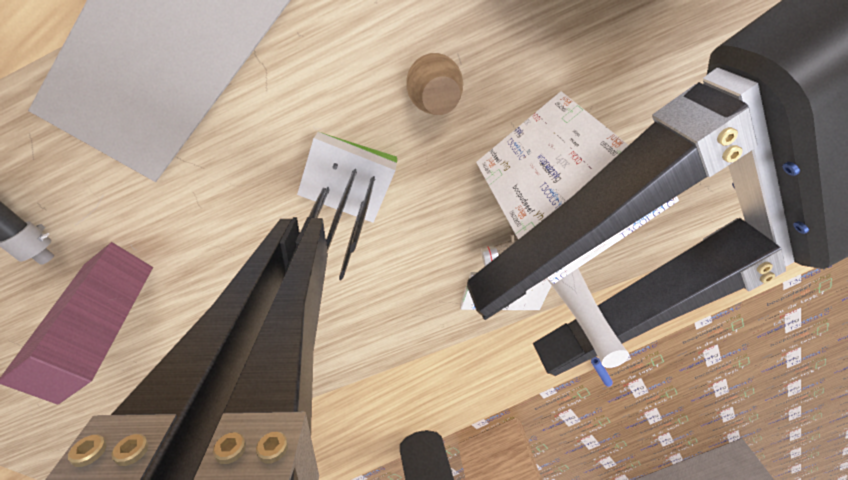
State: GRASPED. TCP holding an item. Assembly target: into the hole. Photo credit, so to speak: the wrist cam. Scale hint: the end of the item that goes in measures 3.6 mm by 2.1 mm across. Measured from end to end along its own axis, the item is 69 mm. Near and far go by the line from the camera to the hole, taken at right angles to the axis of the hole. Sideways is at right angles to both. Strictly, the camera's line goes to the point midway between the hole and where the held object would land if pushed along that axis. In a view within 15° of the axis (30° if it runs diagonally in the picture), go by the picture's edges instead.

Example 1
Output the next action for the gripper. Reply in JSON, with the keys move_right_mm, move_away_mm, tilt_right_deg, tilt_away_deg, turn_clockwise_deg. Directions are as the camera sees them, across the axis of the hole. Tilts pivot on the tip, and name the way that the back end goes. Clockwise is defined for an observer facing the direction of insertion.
{"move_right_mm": -0.2, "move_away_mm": -3.5, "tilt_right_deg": -1, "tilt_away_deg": 4, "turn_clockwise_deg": 3}
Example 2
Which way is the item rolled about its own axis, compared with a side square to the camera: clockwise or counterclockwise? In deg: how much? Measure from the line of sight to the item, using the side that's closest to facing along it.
Can't tell exactly from this view: probably between 1.0 deg counterclockwise and 41.0 deg counterclockwise. A closer look or another angle would help.
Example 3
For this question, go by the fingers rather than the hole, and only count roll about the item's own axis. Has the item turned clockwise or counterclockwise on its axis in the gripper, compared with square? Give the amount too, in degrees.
Hard to tell from this view: somewhere between 30.0 deg clockwise and 10.0 deg counterclockwise. A closer look or another angle would help.
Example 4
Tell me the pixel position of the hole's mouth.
(335, 166)
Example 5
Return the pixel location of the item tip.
(323, 190)
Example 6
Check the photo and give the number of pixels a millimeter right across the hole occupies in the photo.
1.9
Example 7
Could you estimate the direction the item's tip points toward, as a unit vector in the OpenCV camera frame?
[-0.02, -0.50, 0.86]
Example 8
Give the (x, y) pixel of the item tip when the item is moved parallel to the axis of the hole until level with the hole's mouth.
(332, 171)
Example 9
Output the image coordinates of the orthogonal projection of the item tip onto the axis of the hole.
(326, 184)
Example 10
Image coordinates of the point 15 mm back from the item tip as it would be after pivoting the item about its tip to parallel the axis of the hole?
(316, 205)
